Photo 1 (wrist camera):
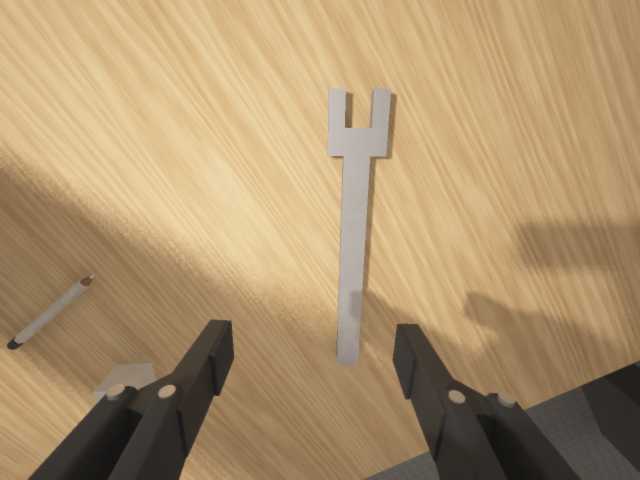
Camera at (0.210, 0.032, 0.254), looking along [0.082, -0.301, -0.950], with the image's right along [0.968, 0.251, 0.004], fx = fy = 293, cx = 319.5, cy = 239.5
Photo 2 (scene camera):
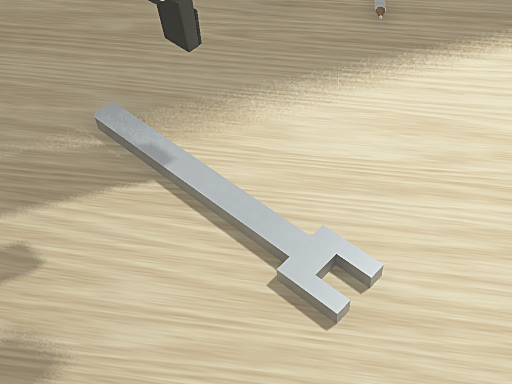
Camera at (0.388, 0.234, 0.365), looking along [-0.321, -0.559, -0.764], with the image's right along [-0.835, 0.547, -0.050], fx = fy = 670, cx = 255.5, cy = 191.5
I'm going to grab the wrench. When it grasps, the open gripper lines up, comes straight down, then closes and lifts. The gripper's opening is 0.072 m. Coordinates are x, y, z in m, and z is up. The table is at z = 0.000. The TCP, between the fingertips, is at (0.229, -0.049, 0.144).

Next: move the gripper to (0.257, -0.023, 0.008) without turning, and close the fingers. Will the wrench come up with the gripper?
Yes.

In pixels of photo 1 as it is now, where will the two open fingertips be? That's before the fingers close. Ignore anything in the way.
(313, 221) and (396, 223)

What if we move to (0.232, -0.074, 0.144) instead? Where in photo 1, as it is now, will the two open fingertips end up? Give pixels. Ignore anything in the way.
(232, 382) and (384, 385)

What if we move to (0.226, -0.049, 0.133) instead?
(233, 322) and (383, 325)

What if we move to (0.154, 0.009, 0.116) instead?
(107, 160) and (266, 164)

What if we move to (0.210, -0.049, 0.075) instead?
(234, 268) and (343, 270)
